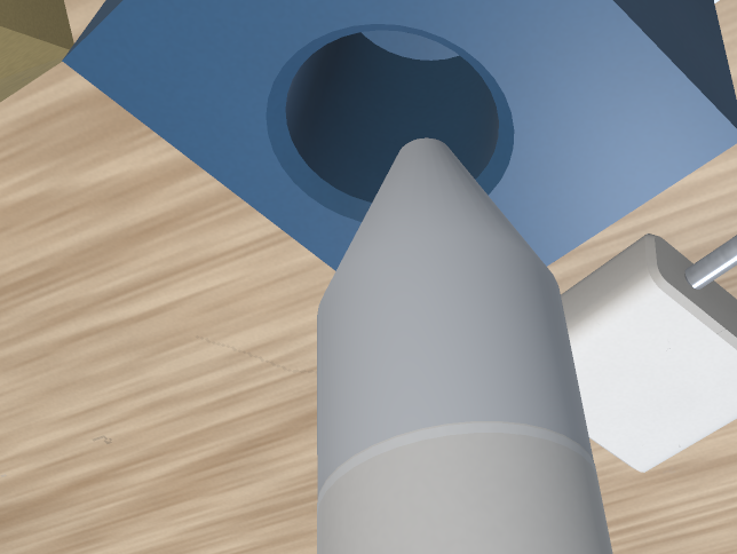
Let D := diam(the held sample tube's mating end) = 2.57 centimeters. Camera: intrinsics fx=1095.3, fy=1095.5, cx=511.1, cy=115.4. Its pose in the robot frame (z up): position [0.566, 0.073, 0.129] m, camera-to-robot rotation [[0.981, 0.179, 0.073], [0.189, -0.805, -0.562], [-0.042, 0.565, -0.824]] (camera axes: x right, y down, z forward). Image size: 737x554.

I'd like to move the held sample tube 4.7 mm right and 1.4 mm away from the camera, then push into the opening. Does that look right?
No. That move goes the wrong way. Tilt the held sample tube's back end 12° left and 8° towards the camera, pivoting on its tip. Shift the held sample tube 4.7 mm left and 1.4 mm away from the camera. Then push it straight in.
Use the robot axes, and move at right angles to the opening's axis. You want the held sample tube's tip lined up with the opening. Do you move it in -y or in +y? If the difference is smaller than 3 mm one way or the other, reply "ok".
ok
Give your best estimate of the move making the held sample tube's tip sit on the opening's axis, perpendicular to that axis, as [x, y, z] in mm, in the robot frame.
[-4.7, -1.3, 0.0]
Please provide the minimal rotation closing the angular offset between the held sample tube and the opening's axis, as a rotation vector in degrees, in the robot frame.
[-8, -12, 0]
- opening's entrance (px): (390, 132)
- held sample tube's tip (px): (424, 157)
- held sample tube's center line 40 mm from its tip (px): (455, 461)
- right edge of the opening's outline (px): (495, 153)
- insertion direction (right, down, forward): [0.04, -0.57, 0.82]
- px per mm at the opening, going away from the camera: 6.5
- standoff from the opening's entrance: 5.5 mm
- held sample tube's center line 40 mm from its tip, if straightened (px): (376, 421)
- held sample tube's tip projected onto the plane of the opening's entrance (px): (429, 130)
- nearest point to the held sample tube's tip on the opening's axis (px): (384, 158)
